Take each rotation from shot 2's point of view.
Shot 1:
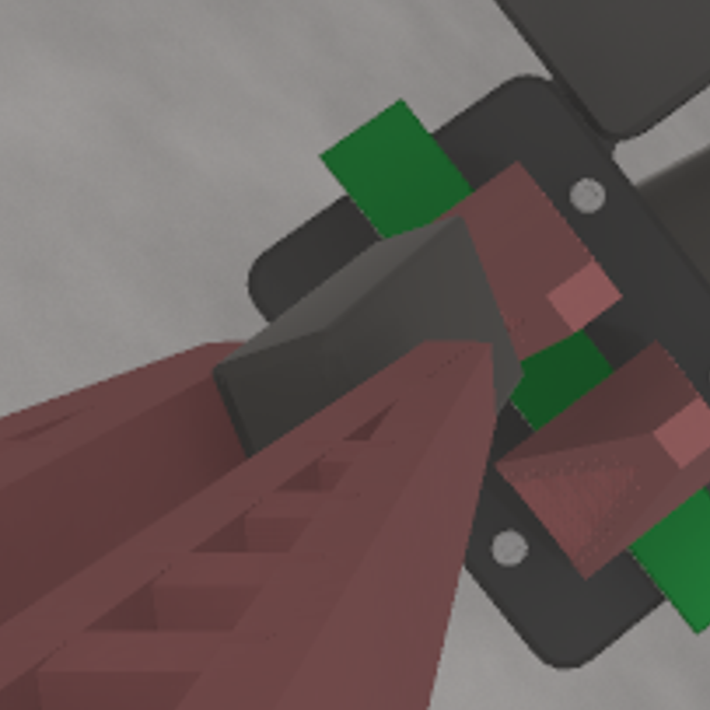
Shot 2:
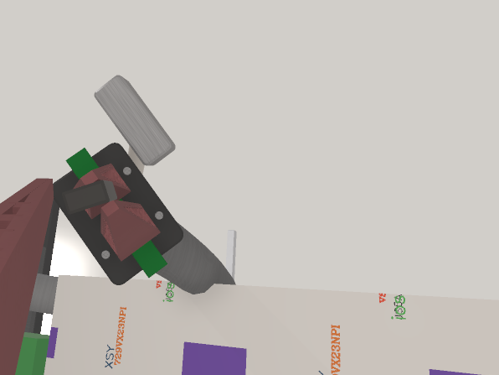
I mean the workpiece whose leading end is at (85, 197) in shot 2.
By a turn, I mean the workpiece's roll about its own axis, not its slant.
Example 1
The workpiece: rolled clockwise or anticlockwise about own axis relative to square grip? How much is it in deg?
18° clockwise
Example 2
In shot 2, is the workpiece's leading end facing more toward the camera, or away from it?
toward
